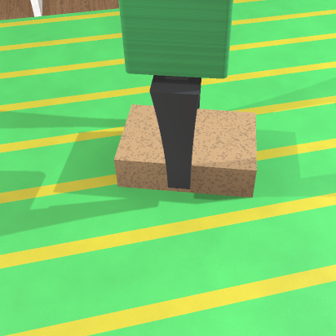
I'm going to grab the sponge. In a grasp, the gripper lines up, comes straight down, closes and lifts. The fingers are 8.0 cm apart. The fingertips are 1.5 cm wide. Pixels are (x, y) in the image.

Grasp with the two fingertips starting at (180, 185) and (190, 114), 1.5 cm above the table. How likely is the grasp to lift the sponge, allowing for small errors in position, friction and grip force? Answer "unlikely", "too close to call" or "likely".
likely
